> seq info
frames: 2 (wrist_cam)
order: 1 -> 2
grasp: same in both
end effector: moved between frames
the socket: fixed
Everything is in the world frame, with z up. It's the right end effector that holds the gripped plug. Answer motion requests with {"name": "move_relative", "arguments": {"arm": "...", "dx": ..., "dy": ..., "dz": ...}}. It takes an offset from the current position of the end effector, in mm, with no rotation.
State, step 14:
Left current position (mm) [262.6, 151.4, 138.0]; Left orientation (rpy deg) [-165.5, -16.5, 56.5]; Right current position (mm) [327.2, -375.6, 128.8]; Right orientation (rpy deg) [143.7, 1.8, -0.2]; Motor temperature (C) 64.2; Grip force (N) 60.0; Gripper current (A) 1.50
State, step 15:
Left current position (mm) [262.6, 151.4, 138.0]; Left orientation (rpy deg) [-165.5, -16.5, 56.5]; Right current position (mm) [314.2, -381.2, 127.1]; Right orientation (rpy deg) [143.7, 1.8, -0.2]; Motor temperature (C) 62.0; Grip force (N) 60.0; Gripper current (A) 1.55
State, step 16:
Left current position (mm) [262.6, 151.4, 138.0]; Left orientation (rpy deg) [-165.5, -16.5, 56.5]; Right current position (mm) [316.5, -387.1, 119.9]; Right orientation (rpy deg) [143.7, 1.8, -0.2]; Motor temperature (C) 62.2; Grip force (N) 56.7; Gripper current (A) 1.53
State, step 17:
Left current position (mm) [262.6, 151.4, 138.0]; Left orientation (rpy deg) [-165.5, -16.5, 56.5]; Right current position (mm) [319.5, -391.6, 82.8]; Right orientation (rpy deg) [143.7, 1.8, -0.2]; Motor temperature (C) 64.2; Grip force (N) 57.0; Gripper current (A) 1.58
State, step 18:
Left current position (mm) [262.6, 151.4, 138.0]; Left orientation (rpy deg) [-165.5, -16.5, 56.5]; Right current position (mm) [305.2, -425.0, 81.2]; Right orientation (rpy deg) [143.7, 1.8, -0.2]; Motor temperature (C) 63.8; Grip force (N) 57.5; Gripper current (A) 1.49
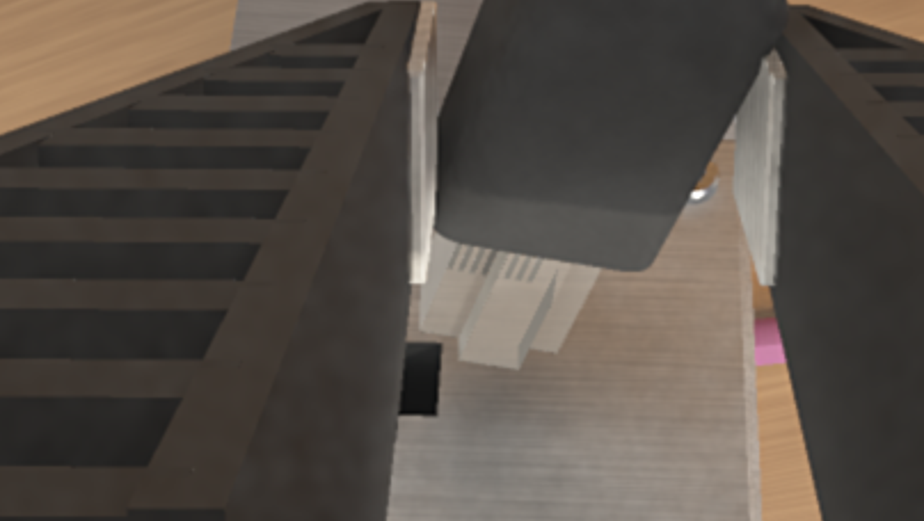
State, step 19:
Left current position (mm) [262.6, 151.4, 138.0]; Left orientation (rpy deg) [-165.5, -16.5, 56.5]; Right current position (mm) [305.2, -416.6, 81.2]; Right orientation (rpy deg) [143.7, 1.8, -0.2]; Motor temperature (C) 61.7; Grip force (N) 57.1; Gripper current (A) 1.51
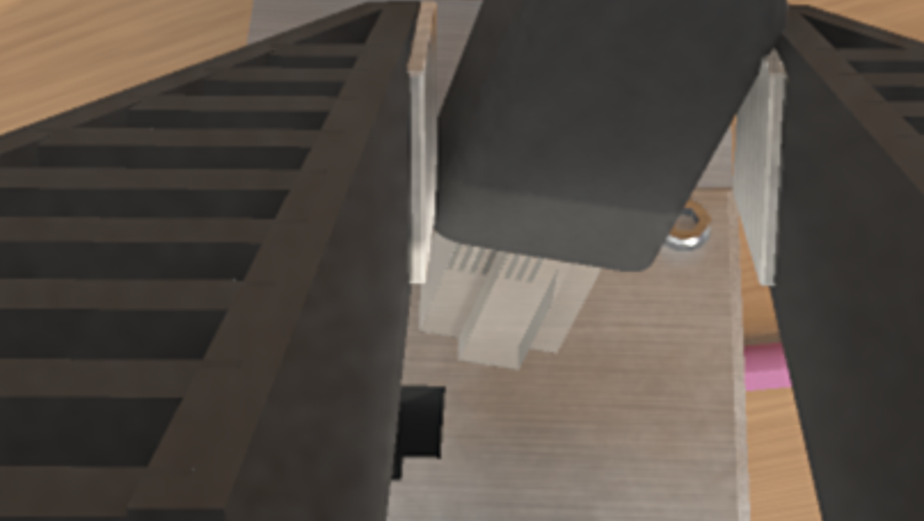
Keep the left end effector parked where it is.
{"name": "move_relative", "arguments": {"arm": "left", "dx": 0.0, "dy": 0.0, "dz": 0.0}}
